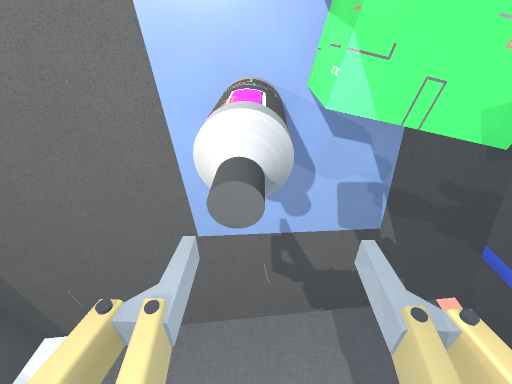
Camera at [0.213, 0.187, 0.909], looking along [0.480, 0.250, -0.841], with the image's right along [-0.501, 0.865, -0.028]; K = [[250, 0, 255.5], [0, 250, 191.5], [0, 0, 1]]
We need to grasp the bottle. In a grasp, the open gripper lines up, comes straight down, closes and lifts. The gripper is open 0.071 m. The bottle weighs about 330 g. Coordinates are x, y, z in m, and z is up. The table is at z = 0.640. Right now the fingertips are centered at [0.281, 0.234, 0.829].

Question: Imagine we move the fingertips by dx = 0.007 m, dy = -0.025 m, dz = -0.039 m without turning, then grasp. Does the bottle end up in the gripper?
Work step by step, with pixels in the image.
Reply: Open fingertips: [167, 187] and [292, 190]
Their height above the table: 0.150 m
Way in: clear.
The fingers overlap it by 0.023 m from their tips.
Width at the pads: 0.028 m
Once gripped, the pads press on it head-on.
Weight: about 330 g
Center of mass: [247, 133], 0.005 m horizontally from the middle of where it's gripped
The pads can hold that.
Answer: Yes.
